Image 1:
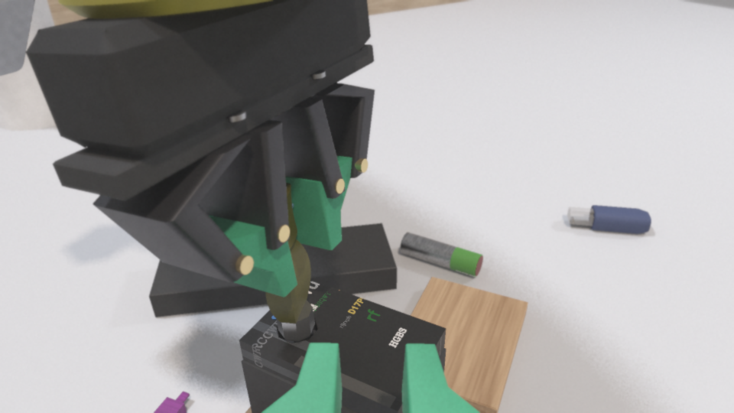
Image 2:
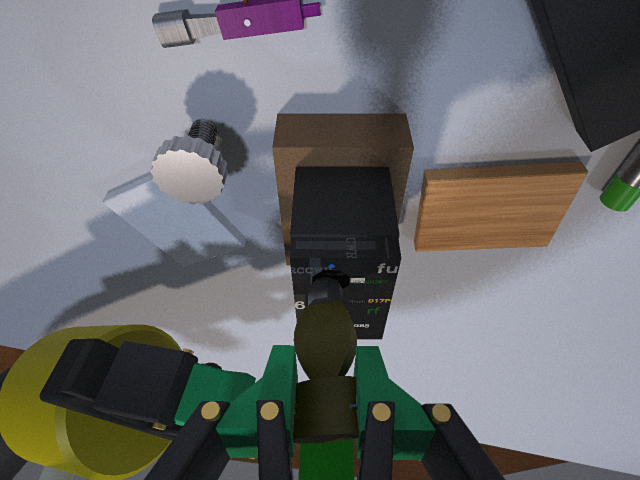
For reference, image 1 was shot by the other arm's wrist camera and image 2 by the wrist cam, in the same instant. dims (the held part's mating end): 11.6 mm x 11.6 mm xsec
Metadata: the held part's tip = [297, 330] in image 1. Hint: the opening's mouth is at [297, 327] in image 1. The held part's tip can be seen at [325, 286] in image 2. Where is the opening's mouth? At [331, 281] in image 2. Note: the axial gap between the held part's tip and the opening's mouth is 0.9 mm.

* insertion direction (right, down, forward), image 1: [0.02, 0.85, 0.52]
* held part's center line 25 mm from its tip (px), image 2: [325, 348]
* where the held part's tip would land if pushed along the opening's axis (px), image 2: [325, 283]

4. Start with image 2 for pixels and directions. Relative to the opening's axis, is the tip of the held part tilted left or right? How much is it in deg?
0 deg
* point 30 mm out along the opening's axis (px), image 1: [288, 258]
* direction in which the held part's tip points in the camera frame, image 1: [0.06, 0.86, 0.50]

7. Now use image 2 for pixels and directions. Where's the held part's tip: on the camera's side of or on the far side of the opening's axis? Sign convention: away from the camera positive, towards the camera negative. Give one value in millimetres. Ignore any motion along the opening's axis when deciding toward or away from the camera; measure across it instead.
+1.6

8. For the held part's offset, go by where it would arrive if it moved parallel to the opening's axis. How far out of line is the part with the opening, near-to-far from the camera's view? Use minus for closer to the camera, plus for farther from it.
+1.6 mm
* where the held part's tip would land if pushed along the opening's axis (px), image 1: [297, 332]

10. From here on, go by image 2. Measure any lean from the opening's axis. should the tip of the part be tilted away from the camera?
no

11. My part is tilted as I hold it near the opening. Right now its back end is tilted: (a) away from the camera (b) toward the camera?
b
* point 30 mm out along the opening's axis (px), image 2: [331, 360]
